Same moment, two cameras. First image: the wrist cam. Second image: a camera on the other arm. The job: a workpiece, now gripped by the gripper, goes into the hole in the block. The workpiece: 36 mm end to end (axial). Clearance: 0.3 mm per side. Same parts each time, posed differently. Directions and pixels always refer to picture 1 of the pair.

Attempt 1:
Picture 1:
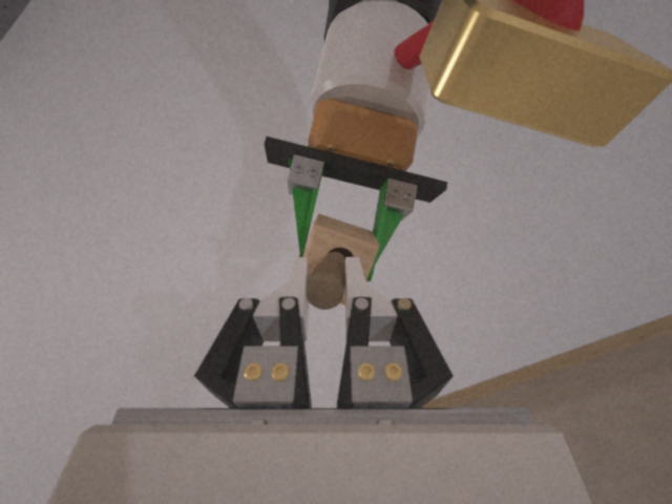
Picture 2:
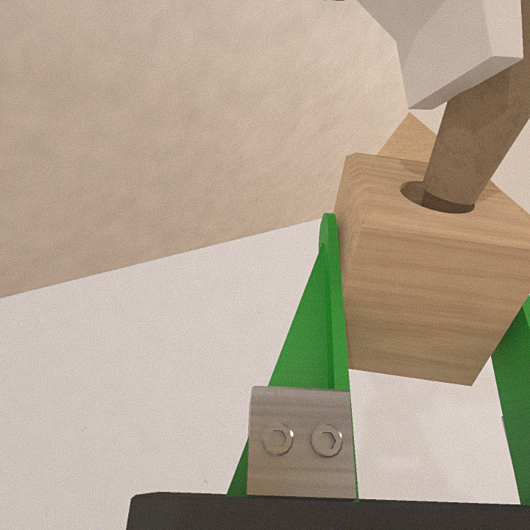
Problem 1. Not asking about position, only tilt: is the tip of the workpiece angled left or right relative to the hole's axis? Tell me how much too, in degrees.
Right, 5.3 degrees
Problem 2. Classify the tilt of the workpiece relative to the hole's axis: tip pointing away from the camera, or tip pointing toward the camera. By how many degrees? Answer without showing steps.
Toward, 2.1 degrees
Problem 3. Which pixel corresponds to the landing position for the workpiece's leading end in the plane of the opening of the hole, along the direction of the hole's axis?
[334, 261]

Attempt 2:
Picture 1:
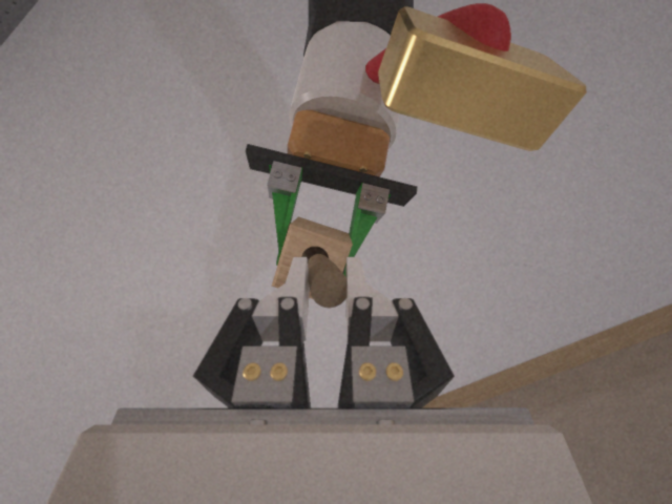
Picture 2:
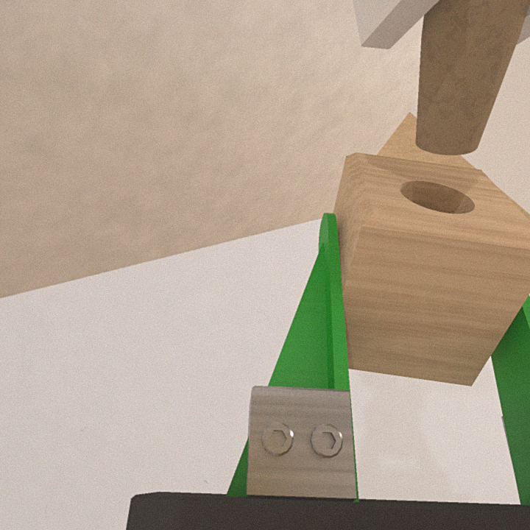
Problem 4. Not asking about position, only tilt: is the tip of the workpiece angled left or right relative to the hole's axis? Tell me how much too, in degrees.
Left, 10.2 degrees
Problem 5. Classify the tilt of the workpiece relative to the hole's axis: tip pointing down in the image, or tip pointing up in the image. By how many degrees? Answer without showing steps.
Up, 0.4 degrees
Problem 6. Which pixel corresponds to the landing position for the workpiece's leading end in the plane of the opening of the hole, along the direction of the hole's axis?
[319, 259]

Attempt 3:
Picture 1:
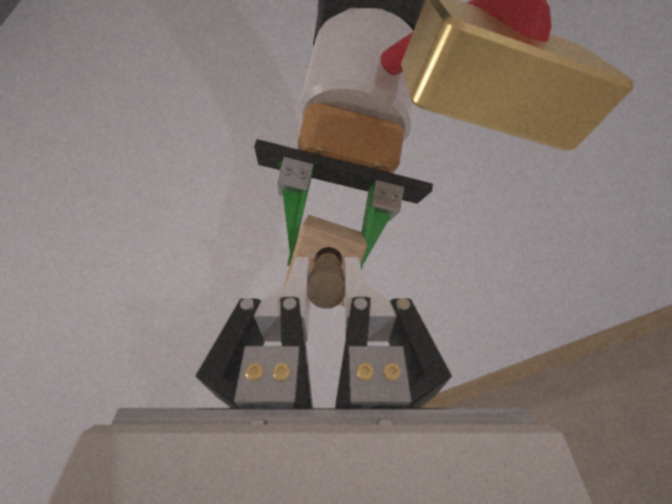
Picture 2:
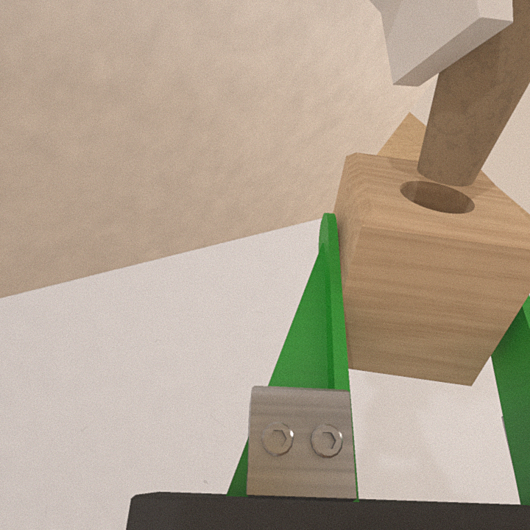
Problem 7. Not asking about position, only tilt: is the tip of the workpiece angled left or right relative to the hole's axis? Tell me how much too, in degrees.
0.0 degrees
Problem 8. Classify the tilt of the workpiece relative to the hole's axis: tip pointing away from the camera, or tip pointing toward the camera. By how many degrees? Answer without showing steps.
0.0 degrees
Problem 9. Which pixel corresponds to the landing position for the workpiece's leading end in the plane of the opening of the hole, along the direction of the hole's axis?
[328, 260]

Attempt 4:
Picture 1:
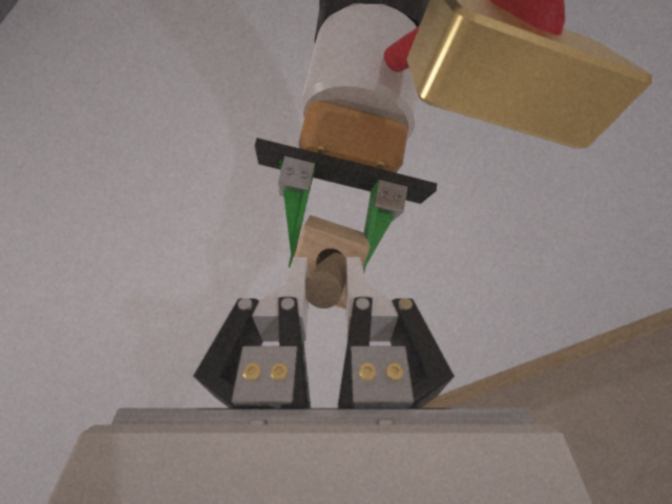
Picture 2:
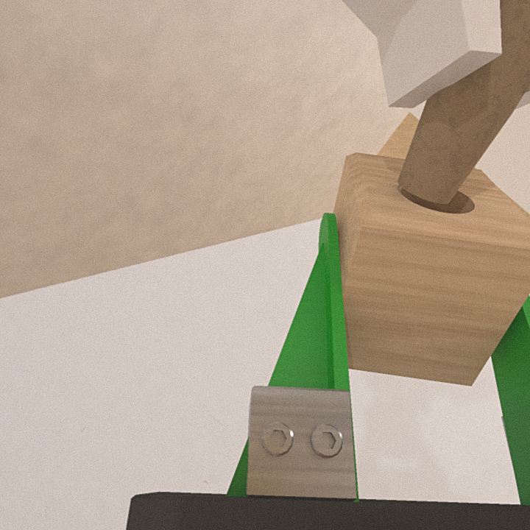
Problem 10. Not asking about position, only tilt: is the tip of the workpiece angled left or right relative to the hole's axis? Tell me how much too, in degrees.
Right, 9.6 degrees
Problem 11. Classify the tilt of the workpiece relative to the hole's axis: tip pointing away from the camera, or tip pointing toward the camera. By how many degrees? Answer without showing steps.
Toward, 0.3 degrees
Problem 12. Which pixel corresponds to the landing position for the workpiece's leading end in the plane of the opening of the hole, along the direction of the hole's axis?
[337, 263]

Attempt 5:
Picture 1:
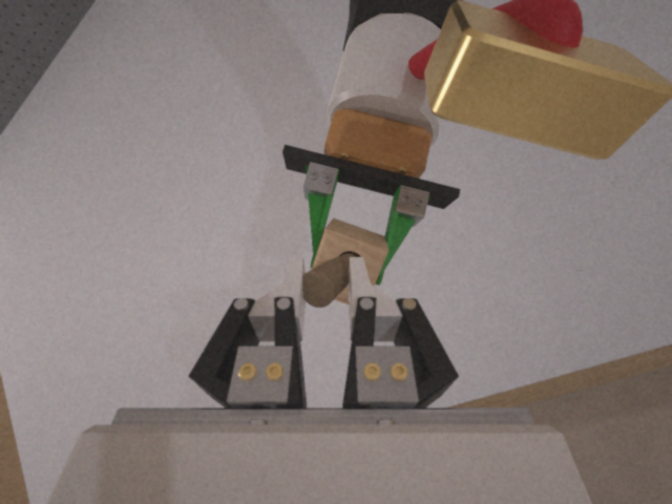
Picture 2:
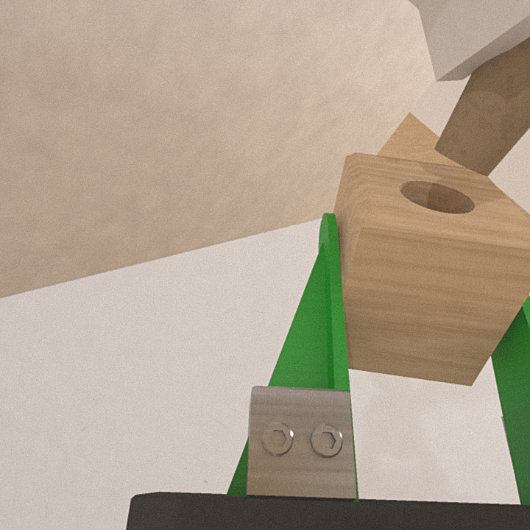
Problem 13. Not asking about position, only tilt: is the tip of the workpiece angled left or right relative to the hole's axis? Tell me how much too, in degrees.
Right, 16.3 degrees
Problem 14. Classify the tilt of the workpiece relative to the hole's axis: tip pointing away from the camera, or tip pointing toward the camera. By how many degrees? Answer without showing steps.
Toward, 3.5 degrees
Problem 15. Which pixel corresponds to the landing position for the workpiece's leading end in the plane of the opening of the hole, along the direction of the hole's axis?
[349, 259]
